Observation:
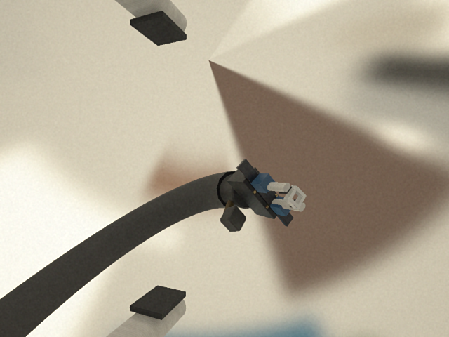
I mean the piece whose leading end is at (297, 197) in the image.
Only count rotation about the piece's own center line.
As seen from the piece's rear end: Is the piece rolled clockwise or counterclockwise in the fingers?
Clockwise
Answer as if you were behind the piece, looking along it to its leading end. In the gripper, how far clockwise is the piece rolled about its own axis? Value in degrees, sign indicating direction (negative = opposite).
8
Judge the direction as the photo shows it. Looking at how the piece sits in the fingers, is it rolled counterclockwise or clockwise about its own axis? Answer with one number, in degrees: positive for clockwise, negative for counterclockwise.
-8
